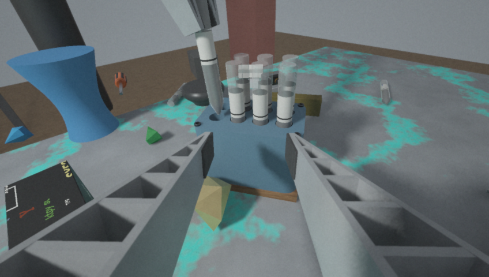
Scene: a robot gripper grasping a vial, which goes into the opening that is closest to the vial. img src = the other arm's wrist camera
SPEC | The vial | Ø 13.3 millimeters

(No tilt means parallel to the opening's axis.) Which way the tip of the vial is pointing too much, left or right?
It points too much to the right.

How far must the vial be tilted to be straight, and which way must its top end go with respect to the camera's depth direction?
3 degrees, top end toward the camera

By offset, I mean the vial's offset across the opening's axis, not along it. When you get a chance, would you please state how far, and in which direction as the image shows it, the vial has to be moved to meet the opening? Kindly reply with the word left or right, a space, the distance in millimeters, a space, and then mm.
left 2.3 mm

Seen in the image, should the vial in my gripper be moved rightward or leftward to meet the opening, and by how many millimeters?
Leftward, 2.3 mm
